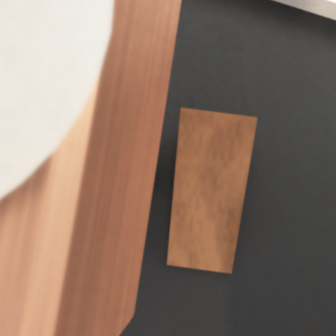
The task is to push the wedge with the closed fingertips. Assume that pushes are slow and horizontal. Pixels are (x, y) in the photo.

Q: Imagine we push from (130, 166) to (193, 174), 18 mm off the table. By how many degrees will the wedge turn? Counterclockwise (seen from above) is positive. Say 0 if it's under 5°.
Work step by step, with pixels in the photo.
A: In the photo, it goes mostly right.
The center of mass is at (211, 177).
The push's line passes through the center of mass.
Pushing right, through the center of mass, slides it with almost no turn.
Answer: 0
